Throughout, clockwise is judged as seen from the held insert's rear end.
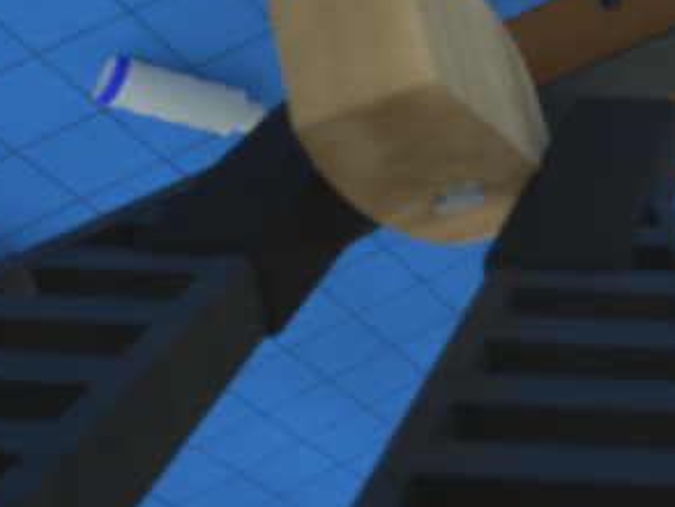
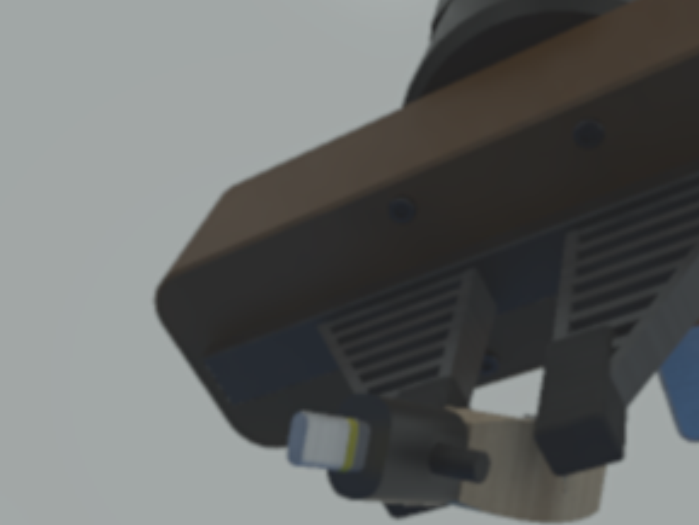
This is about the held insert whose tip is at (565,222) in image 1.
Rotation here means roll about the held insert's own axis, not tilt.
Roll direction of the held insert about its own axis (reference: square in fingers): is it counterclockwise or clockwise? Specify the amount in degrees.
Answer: counterclockwise, 25°
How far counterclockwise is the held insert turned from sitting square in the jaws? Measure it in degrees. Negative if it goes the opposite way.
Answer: +25
